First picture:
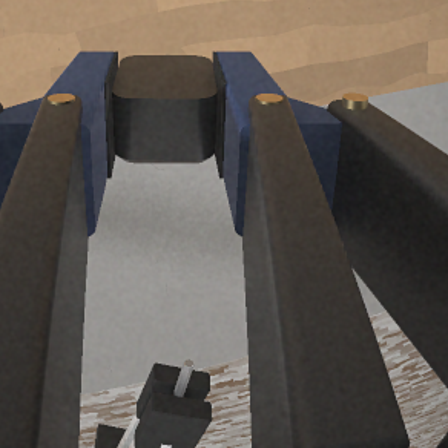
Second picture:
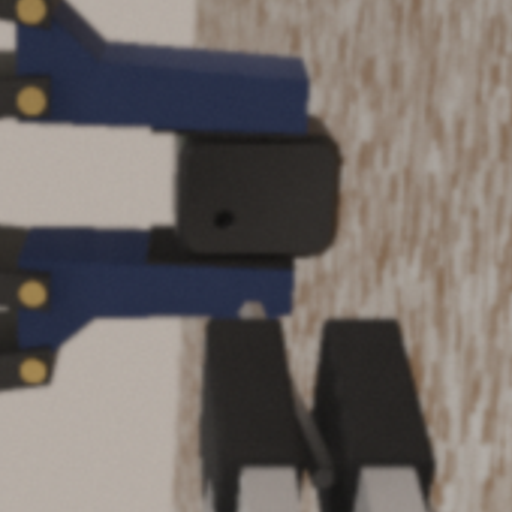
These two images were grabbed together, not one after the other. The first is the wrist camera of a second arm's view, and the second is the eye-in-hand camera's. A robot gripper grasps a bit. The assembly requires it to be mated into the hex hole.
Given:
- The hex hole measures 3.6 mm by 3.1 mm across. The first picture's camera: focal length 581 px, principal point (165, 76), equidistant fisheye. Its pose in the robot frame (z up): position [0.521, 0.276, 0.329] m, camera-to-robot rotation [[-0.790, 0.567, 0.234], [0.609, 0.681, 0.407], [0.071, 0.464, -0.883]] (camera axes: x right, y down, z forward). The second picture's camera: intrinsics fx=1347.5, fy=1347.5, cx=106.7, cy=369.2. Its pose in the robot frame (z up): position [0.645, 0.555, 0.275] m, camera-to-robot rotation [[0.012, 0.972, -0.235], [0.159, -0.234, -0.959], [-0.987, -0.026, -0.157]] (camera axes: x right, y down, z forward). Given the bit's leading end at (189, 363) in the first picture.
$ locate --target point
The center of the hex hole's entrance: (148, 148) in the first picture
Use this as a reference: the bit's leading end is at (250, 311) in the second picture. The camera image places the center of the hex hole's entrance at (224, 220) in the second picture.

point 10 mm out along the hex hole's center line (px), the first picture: (149, 186)
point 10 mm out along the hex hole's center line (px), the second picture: (229, 238)
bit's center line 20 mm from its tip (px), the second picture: (290, 402)
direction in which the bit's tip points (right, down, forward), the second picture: [-0.13, -0.54, 0.83]
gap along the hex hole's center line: 69.6 mm
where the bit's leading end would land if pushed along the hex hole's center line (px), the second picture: (209, 160)
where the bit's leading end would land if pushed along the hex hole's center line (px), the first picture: (195, 155)

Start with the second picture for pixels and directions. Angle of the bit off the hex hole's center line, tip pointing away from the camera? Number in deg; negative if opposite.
-11

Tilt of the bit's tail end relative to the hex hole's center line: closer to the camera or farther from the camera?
farther

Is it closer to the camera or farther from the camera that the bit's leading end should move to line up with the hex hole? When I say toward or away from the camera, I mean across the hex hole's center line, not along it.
farther

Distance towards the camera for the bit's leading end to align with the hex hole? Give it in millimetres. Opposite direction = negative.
-11.0

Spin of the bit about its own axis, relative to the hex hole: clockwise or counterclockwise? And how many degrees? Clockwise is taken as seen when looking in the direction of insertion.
Unclear from this view: probably between 5° counterclockwise and 43° counterclockwise. A closer look or another angle would help.

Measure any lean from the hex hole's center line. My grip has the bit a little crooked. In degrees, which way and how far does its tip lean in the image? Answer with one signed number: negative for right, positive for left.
5°

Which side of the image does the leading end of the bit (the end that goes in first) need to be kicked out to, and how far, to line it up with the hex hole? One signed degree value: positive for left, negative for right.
-5°

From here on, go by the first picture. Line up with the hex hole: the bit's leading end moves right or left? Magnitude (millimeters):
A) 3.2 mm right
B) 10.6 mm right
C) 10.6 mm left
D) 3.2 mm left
C

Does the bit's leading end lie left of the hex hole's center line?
no

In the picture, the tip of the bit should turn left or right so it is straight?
left

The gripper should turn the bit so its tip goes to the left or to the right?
So the tip goes to the left.
